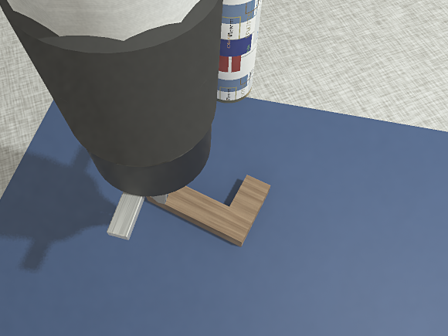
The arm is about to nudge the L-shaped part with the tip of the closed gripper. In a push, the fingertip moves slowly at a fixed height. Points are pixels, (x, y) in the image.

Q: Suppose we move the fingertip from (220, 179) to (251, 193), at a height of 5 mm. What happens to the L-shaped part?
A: It slides, and turns clockwise by about 15° (seen from above).
